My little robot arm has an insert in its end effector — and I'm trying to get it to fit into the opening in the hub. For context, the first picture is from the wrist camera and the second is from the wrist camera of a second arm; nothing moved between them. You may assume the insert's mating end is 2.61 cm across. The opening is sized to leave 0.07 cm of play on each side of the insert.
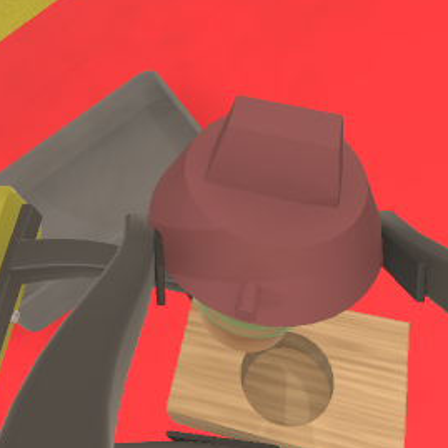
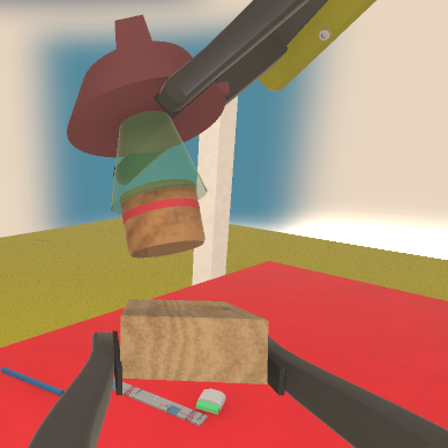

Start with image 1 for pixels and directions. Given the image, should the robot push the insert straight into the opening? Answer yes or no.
No. Tilt the insert's tail end 10° left and 8° closer to the camera, pivoting on its tip. Shift the insert 10.8 mm right and 13.2 mm closer to the camera. Then slide it straight in.
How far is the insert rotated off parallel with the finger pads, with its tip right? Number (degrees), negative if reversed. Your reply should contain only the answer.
0
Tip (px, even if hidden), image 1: [243, 310]
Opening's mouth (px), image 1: [286, 376]
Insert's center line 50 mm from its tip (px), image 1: [266, 206]
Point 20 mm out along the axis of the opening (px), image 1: [286, 357]
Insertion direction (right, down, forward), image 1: [0.18, 0.60, 0.78]
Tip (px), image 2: [166, 249]
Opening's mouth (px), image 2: [191, 307]
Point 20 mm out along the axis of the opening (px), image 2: [192, 252]
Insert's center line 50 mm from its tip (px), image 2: [142, 112]
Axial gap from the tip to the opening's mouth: 20.5 mm
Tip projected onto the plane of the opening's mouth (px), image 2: [165, 310]
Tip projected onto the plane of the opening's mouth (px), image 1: [247, 333]
